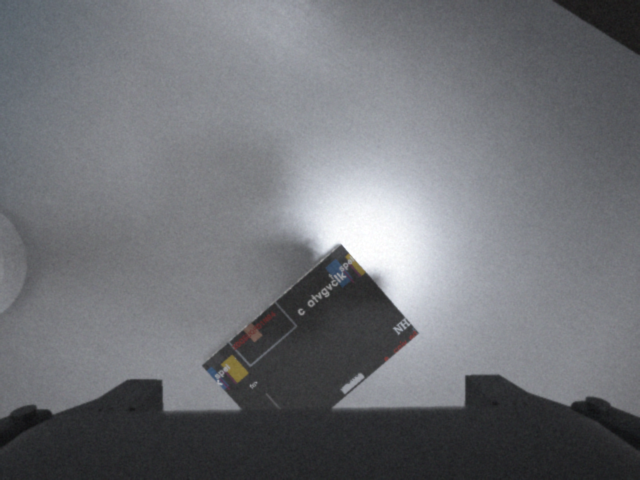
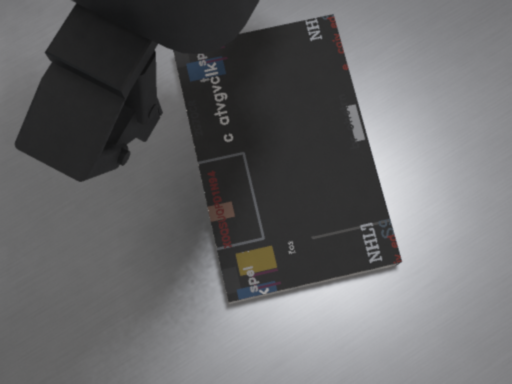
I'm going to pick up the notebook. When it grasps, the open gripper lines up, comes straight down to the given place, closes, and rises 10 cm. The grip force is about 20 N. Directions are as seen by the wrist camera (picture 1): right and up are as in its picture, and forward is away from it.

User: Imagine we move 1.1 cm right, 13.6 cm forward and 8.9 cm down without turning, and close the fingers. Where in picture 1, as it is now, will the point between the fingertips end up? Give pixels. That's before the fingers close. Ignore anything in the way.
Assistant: (333, 430)

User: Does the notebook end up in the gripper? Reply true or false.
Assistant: false
